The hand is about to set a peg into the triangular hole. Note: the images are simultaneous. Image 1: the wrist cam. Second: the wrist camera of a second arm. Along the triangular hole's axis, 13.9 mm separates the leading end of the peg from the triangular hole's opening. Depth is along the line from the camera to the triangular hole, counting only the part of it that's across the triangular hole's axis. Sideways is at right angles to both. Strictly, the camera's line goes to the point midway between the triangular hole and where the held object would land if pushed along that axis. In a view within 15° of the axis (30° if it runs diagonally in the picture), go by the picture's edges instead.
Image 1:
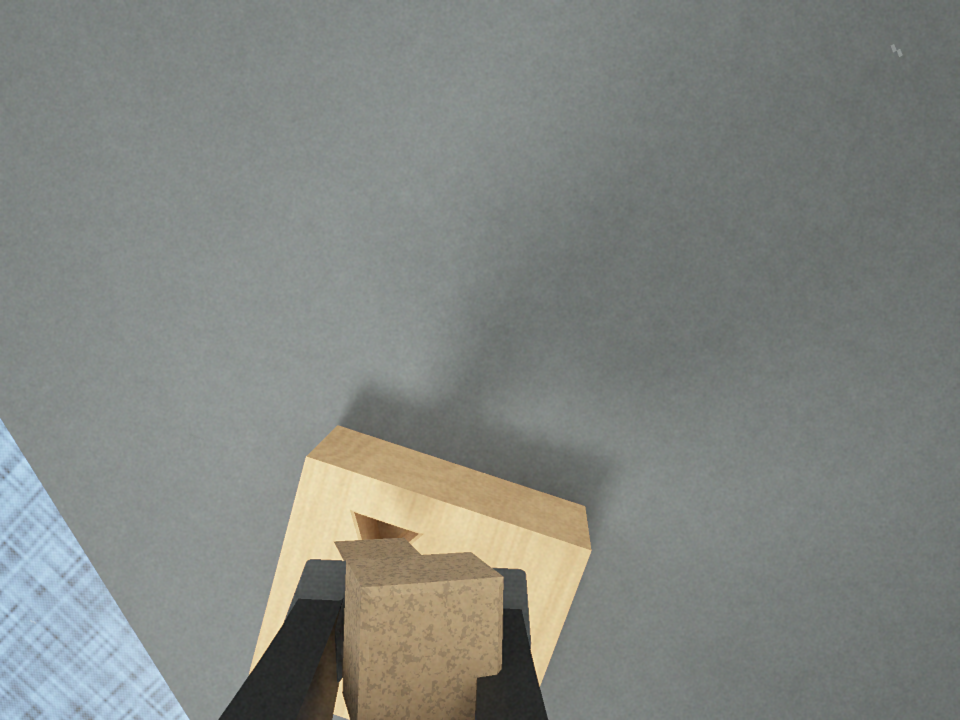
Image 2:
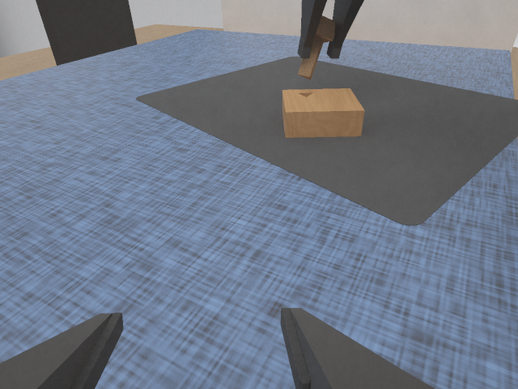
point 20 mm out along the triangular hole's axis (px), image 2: [306, 71]
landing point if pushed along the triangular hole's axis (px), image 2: [305, 92]
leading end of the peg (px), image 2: [305, 77]
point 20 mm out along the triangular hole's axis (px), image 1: [355, 590]
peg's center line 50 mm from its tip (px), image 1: [434, 658]
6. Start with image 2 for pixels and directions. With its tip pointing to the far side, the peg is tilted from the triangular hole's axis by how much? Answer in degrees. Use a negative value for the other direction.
-22
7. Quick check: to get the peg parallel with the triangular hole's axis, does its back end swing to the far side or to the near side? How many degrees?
near side, 22°
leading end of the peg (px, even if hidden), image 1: [368, 559]
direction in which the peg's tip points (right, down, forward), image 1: [-0.32, 0.03, 0.95]
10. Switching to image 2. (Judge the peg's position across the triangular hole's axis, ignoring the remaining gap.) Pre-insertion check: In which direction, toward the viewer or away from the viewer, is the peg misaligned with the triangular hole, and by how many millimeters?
Away from the viewer, 3.3 mm
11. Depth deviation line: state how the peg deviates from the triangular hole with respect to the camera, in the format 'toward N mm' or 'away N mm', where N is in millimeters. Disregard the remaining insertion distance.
away 3.3 mm
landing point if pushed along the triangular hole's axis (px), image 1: [384, 528]
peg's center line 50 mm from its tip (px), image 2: [325, 20]
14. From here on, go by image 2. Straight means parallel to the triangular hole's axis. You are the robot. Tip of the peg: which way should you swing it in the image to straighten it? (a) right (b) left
a
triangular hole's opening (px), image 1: [380, 541]
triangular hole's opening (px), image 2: [305, 93]
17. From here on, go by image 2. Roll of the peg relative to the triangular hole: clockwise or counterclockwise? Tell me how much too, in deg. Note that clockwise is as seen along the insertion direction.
counterclockwise, 14°
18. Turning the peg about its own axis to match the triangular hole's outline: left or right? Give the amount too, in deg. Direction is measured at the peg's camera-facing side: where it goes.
left, 14°
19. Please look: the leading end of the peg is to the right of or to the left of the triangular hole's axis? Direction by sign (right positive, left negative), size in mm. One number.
-0.4
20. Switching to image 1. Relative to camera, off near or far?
Near
